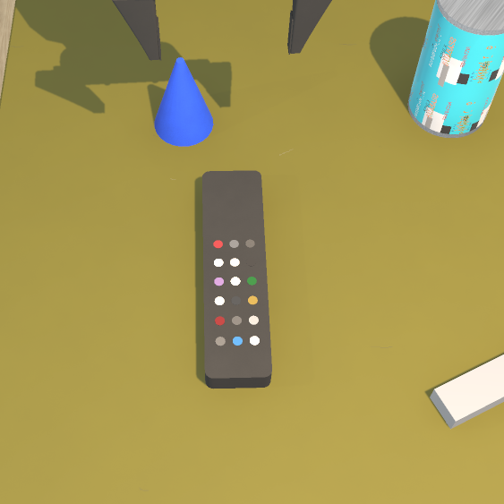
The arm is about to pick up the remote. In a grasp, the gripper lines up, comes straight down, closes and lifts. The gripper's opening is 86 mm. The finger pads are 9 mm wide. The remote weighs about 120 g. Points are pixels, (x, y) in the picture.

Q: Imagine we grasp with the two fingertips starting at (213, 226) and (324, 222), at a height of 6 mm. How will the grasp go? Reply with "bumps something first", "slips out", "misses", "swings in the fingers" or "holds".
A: bumps something first
